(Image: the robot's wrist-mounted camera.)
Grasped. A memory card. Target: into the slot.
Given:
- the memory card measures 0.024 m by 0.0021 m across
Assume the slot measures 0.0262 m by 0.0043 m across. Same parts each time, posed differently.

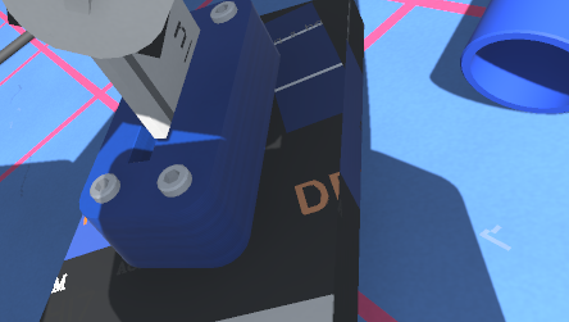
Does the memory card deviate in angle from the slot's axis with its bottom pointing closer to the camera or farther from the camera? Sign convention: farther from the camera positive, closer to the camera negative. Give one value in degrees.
7
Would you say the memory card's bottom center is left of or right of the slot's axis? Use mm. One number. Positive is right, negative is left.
5.5
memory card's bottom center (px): [179, 81]

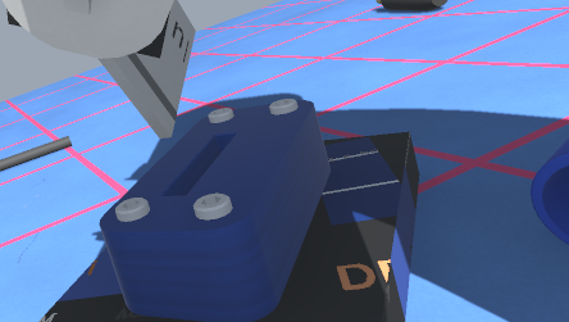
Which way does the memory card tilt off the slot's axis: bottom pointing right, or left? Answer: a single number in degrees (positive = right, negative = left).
13
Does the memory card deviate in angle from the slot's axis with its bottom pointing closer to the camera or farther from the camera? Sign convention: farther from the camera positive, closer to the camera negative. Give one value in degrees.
30
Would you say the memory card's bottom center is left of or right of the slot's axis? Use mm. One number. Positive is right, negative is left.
0.1
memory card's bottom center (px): [179, 81]
